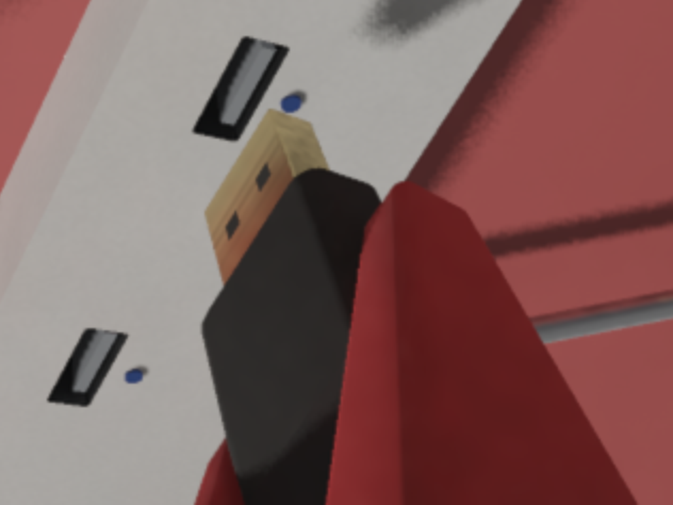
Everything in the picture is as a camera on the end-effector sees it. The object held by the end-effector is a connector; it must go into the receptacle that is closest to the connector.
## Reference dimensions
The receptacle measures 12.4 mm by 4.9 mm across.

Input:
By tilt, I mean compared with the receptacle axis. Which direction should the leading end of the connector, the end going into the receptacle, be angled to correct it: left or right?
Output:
right
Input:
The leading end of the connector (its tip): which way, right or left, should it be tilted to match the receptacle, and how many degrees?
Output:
Right, 5°
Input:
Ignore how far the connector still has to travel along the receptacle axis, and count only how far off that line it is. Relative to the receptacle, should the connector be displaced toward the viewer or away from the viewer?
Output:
Toward the viewer
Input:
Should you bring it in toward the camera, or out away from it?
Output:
In toward the camera
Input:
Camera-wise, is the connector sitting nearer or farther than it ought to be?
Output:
farther
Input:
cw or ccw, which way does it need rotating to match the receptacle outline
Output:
ccw
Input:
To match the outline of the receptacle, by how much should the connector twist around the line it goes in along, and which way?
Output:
Anticlockwise, 7°.
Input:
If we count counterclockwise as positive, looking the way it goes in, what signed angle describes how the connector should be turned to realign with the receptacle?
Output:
7°
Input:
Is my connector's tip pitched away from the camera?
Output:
Yes.
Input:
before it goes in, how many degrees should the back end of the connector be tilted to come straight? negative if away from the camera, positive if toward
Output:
-7°
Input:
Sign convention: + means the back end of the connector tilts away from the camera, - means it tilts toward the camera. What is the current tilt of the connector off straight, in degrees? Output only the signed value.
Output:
-7
